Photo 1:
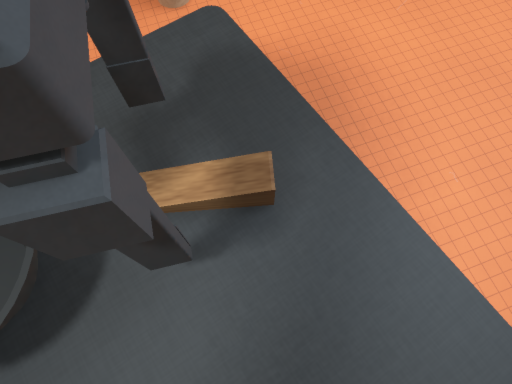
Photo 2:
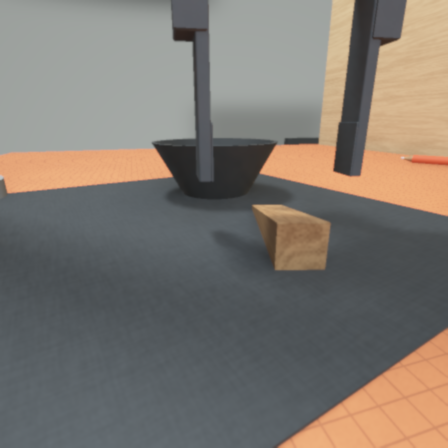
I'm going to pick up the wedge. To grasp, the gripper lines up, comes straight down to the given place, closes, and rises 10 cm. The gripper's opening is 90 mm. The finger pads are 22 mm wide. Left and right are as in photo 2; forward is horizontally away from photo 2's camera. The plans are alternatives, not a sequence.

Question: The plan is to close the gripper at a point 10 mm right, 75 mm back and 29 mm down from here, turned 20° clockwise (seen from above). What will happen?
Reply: A finger catches its edge, and pushes it aside.

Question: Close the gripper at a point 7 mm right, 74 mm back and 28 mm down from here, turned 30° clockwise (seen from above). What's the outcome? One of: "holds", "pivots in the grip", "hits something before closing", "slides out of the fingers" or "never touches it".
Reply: slides out of the fingers

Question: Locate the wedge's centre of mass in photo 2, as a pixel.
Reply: (284, 226)

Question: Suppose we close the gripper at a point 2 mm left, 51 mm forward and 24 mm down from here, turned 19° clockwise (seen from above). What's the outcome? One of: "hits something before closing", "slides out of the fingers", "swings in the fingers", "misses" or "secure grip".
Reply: hits something before closing

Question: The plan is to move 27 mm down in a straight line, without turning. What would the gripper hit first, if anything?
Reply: Nothing

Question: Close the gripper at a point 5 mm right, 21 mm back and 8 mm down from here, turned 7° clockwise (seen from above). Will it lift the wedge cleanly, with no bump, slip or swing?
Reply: No.
